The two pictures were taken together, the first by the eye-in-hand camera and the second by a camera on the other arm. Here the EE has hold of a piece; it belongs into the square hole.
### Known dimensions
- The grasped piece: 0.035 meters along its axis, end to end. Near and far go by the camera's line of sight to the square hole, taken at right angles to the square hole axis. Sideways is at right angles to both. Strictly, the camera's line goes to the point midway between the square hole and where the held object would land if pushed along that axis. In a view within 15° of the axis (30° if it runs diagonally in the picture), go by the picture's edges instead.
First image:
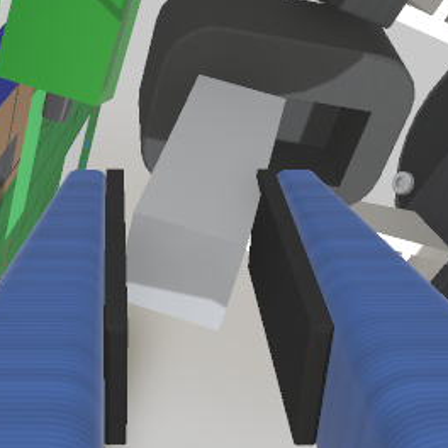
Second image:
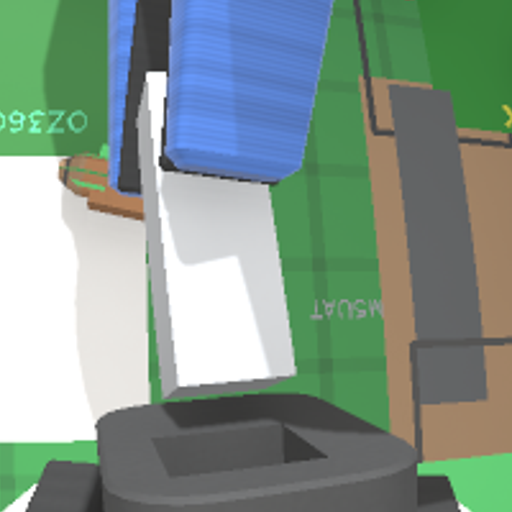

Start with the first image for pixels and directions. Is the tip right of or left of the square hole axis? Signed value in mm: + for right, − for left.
-10.1
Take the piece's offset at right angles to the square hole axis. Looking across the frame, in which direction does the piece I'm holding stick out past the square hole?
To the left.
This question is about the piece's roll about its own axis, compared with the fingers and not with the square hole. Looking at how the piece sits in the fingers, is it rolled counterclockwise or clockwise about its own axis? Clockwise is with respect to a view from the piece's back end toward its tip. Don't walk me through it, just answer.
Clockwise
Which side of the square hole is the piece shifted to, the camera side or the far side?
The camera side, 8.9 mm.
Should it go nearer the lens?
No
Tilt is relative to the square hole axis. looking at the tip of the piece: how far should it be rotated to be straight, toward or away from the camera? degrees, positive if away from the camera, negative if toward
-8°
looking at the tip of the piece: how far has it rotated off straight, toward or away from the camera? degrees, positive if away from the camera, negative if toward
+8°
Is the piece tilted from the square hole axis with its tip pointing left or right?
Right
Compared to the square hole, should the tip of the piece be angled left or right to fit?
Left.
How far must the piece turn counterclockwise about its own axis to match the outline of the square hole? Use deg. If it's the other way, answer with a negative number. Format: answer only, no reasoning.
-2
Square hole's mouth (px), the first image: [311, 143]
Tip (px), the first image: [231, 124]
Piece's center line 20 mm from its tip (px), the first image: [204, 199]
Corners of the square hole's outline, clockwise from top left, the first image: [282, 96], [372, 111], [339, 187], [254, 173]
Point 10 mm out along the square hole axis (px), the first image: [325, 182]
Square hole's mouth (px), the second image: [232, 447]
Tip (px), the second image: [225, 388]
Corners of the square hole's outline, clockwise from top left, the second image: [150, 438], [282, 424], [329, 457], [169, 477]
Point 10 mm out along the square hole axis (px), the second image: [226, 337]
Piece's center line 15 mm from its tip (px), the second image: [209, 255]
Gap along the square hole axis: 3.0 mm
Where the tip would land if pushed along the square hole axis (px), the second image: [227, 415]
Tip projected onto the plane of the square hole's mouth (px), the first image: [228, 114]
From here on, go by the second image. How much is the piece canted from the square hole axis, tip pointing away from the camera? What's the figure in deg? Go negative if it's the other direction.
-16
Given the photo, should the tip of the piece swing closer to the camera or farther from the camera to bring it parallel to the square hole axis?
Farther
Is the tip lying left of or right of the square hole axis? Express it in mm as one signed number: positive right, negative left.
-0.3
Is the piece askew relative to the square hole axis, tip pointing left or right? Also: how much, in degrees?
4° right
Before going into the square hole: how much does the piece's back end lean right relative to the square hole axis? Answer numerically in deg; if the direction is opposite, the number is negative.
-4
